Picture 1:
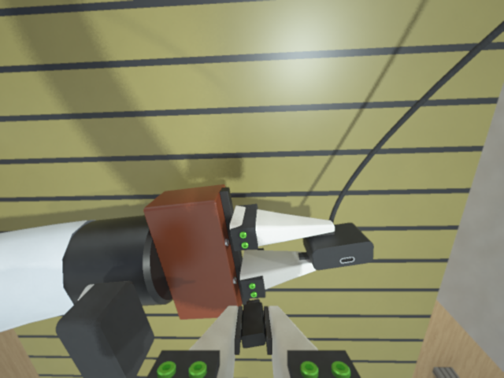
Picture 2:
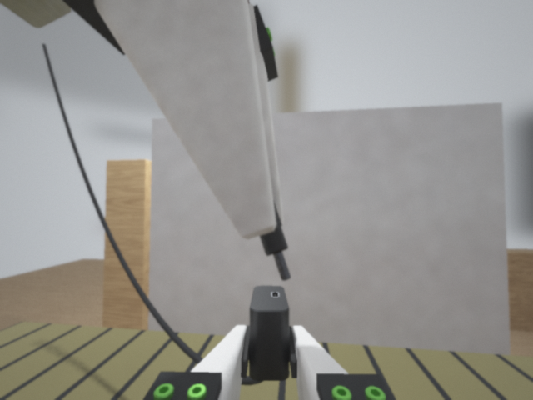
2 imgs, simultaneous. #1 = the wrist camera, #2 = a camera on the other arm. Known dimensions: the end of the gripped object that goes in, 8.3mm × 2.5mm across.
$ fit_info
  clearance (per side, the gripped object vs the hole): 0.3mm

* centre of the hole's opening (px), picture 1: [347, 260]
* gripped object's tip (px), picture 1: [253, 301]
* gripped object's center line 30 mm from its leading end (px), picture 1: [253, 334]
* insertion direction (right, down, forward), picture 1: [-0.03, -0.33, 0.94]
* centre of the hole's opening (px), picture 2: [275, 294]
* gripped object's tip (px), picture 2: [285, 276]
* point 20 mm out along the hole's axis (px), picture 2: [275, 255]
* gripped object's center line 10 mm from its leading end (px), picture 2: [272, 239]
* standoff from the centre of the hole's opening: 23 mm
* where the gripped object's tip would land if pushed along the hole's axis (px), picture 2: [286, 372]
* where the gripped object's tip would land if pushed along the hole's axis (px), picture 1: [252, 274]
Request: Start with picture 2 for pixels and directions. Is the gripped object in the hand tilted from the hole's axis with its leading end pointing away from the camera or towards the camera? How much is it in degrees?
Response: 0.0°
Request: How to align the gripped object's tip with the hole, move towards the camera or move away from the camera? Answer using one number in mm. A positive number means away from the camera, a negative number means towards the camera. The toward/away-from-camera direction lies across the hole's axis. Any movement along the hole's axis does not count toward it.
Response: 66
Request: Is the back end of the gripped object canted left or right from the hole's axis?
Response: left
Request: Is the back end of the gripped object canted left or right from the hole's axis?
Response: left
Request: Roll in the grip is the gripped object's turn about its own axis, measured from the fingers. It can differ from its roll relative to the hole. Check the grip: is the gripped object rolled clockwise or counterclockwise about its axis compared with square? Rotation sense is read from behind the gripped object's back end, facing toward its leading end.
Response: counterclockwise
